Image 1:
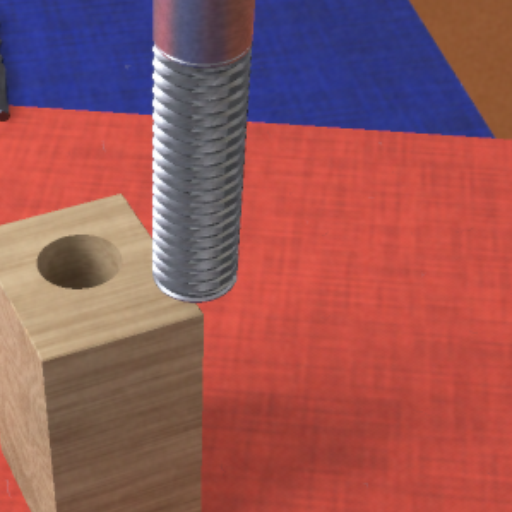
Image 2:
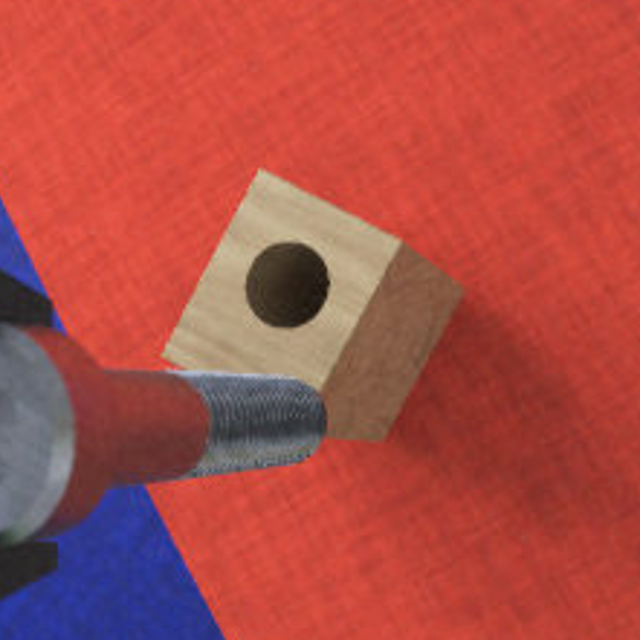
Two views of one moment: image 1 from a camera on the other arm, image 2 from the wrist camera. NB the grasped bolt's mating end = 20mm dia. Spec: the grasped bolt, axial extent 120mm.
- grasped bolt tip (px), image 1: (194, 275)
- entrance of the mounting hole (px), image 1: (79, 261)
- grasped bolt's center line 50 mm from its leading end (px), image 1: (200, 93)
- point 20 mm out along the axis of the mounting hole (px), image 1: (75, 193)
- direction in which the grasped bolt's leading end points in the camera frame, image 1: [-0.01, 0.66, 0.75]
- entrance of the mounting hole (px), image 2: (286, 284)
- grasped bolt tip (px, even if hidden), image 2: (287, 420)
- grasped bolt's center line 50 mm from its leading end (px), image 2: (191, 424)
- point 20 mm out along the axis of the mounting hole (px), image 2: (257, 272)
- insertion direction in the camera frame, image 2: [0.27, -0.04, 0.96]
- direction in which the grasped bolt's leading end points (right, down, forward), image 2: [0.30, -0.09, 0.95]
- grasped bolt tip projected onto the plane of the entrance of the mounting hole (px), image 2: (300, 422)
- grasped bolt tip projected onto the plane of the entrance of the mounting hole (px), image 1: (194, 306)
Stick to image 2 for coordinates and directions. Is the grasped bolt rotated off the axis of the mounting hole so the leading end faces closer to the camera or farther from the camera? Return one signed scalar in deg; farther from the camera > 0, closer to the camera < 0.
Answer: -1.1
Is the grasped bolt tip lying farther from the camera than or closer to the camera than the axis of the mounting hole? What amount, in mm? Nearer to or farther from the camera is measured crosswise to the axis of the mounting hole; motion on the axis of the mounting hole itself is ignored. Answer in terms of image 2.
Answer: closer, 12 mm
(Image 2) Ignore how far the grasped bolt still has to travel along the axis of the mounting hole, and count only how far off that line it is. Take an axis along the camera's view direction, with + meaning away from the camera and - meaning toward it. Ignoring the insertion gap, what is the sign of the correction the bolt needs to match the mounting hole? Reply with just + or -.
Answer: +
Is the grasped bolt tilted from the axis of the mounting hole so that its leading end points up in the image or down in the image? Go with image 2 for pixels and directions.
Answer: up
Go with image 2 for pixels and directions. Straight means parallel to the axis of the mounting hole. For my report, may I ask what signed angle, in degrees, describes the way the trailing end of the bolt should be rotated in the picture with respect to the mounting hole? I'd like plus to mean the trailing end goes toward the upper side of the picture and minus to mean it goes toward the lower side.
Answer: +3.1°
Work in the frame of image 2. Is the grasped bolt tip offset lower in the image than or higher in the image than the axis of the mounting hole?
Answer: lower
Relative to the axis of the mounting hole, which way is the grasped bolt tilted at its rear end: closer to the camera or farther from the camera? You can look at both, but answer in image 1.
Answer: closer
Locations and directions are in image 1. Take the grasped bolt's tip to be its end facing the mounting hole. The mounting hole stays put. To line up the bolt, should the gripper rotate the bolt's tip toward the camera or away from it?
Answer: Rotate the tip 3.2° toward the camera.
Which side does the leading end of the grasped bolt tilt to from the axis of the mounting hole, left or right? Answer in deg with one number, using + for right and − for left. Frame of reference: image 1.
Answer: -0.9
